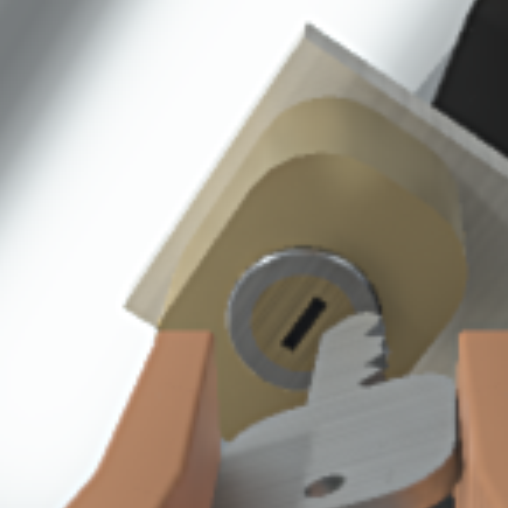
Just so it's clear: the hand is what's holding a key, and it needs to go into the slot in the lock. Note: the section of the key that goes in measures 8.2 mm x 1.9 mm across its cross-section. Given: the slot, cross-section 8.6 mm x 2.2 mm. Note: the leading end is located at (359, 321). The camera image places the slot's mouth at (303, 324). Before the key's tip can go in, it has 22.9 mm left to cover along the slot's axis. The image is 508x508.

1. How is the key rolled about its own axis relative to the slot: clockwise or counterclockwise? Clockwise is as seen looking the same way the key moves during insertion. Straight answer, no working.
Clockwise
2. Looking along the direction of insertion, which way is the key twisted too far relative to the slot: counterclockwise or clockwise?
clockwise
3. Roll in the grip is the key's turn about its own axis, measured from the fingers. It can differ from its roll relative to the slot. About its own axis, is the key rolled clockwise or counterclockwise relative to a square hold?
Counterclockwise
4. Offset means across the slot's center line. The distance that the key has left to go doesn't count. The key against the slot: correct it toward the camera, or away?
away
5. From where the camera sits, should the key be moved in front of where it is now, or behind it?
behind
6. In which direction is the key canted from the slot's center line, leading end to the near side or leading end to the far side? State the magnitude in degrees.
Far side, 2 deg
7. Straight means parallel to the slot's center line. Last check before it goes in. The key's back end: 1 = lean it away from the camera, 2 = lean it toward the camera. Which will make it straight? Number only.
1
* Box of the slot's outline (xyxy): [279, 295, 328, 352]
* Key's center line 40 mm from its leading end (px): (333, 481)
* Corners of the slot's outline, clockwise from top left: (314, 295), (328, 304), (293, 352), (279, 343)
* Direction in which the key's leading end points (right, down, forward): [0.06, -0.45, 0.89]
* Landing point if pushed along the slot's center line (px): (363, 249)
